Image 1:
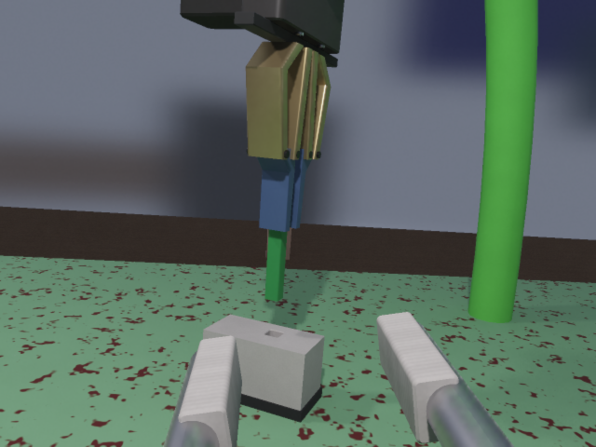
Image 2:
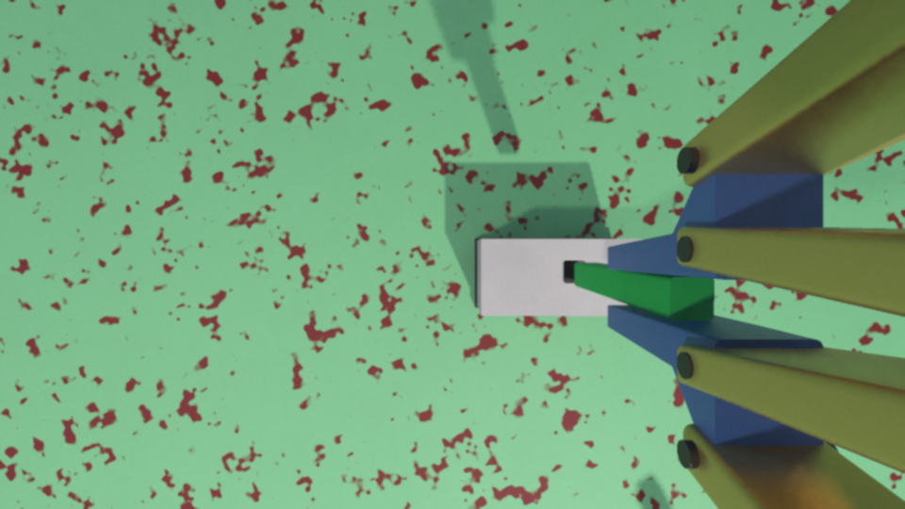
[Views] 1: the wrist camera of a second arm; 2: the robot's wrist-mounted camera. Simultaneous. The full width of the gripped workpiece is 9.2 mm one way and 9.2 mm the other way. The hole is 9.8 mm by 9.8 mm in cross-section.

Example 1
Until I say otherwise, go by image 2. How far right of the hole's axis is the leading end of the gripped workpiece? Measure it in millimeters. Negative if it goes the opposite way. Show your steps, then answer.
Tip at [586, 274], hole at [574, 271]
Gap along the axis ≈ 23.1 mm
Pushed straight in, it lands at [570, 271]
Its miss has a component of 4.2 px left
Scale that way ≈ 2.32 px/mm
Offset = 4.2 / 2.32 = 1.8 mm
Answer: -1.8
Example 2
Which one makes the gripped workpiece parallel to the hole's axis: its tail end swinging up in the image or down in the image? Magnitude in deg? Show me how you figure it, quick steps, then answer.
Tip at [586, 274]
50 mm back along its center line: [642, 287]
If it were straight, that would be at [642, 284]
The difference has a component of 2.6 px down in the image
At about 3.77 px/mm, that's 2.6 / 3.77 = 0.7 mm
Its tail end leans asin(0.7 / 50) = 1° that way, so its tip points up in the image
Answer: 1° up
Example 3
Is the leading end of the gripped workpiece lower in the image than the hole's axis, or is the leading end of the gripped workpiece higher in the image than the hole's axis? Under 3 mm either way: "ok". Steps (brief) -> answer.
Tip at [586, 274], hole at [574, 271]
Gap along the axis ≈ 23.1 mm
Pushed straight in, it lands at [570, 271]
Its miss has a component of 0.1 px down in the image
Scale that way ≈ 2.31 px/mm
Offset = 0.1 / 2.31 = 0.0 mm
Answer: ok
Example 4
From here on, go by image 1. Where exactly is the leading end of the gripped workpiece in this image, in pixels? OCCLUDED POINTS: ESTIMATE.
[273, 298]
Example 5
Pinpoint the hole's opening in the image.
[274, 333]
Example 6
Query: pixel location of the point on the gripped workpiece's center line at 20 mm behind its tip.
[275, 267]
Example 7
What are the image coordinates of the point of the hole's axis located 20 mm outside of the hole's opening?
[276, 303]
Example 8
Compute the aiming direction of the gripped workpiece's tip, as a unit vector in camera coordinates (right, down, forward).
[-0.07, 0.98, 0.18]
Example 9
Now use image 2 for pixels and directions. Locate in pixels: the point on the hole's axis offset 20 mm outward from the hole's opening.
[588, 273]
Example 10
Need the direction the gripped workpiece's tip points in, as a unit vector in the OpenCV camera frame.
[0.01, -0.02, 1.00]
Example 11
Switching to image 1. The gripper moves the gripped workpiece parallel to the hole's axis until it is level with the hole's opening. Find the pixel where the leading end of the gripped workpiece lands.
[271, 332]
